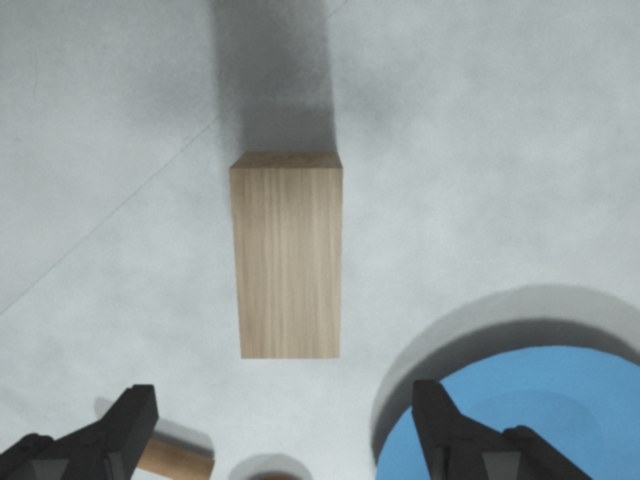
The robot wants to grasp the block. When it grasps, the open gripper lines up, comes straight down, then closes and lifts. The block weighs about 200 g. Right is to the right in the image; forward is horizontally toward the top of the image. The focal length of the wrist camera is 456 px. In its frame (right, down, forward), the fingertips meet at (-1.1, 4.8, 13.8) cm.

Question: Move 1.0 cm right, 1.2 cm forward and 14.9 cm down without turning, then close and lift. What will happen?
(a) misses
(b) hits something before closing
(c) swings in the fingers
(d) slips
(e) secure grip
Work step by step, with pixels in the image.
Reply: Open fingertips: (251, 220) and (379, 219)
Their height above the table: 1.3 cm
Way in: a finger hits the block at (233, 234).
Answer: b

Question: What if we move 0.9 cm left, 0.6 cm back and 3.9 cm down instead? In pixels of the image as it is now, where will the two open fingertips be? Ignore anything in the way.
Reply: (167, 347) and (366, 345)

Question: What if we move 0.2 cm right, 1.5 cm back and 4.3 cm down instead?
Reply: (201, 362) and (392, 359)

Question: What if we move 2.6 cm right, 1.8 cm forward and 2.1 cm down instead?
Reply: (250, 313) and (480, 310)

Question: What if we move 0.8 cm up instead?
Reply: (148, 419) and (417, 415)

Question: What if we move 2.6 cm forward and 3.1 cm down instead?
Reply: (177, 279) and (398, 276)

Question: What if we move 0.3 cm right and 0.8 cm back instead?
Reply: (170, 421) and (419, 418)
